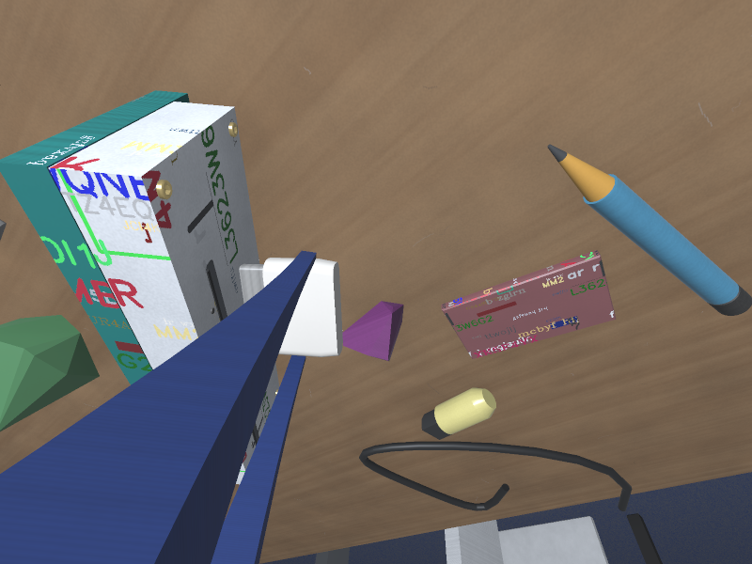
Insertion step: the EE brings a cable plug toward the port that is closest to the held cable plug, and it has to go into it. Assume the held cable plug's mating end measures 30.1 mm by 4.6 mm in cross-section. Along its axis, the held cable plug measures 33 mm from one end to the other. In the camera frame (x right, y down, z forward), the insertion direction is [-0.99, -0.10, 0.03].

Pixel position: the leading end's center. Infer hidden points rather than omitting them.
(247, 306)

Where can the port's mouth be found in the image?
(218, 299)

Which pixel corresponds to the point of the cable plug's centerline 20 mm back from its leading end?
(302, 308)

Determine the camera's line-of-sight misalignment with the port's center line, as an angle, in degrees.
67 degrees

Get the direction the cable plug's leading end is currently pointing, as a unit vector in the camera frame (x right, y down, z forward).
[-0.99, -0.03, 0.17]

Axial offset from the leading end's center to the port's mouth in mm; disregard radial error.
8.1 mm

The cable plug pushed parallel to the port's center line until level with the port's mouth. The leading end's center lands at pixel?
(224, 303)

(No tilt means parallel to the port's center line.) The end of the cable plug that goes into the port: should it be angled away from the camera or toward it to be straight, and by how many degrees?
Toward the camera, 8°

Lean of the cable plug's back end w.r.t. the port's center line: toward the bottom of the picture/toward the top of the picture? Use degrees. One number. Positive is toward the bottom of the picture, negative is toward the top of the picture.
-3

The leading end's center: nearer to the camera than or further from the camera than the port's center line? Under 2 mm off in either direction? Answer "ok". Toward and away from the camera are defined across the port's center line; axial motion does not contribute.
Further

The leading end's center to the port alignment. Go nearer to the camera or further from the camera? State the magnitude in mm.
Nearer, 5.4 mm

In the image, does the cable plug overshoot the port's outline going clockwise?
Yes.

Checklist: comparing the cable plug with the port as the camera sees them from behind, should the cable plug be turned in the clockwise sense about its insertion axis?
No
